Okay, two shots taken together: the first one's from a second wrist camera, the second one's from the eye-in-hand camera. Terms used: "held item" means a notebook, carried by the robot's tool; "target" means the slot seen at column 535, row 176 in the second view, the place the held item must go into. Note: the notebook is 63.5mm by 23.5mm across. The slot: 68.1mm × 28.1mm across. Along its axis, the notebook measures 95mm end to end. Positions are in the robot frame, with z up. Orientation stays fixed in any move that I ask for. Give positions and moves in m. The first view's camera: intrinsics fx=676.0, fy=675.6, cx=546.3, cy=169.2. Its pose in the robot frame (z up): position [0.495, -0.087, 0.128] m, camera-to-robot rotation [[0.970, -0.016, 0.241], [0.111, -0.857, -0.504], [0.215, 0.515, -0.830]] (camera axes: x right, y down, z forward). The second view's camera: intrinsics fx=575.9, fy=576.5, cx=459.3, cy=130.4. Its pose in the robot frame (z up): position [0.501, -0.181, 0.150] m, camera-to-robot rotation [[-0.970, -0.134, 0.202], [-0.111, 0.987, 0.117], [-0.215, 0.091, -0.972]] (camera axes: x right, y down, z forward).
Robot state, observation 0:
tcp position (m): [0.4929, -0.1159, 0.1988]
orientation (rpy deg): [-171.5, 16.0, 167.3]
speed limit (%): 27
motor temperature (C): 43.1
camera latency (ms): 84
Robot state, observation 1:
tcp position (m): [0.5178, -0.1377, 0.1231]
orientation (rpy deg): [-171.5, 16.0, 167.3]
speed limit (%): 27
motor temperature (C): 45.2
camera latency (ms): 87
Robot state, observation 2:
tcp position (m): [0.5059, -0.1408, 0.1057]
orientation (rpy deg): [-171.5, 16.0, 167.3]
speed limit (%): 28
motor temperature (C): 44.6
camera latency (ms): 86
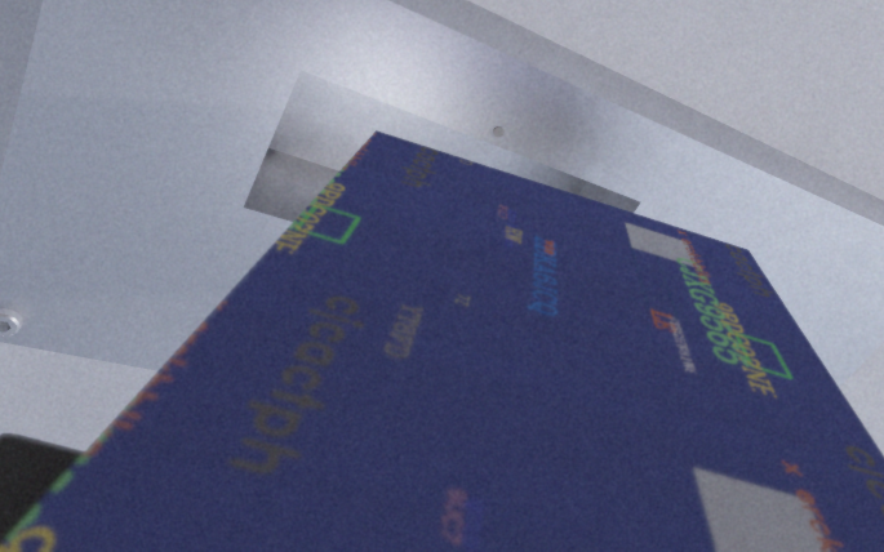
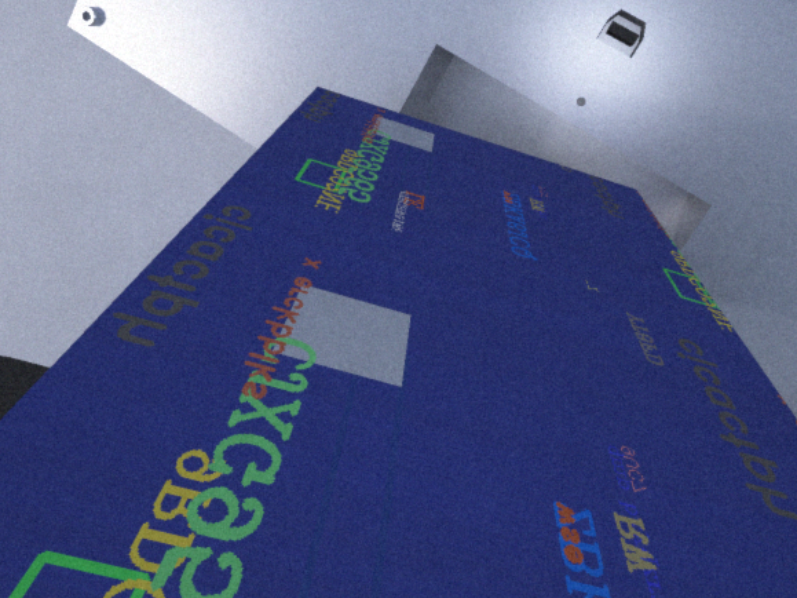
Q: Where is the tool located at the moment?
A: [0.5059, -0.1408, 0.1057]

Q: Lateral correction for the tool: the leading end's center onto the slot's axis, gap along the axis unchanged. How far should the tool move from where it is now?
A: [-0.0125, -0.0021, 0.0000]

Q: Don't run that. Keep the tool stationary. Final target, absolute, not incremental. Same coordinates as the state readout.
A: [0.5059, -0.1408, 0.1057]

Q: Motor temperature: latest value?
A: 44.6 C

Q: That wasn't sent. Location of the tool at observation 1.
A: [0.5178, -0.1377, 0.1231]
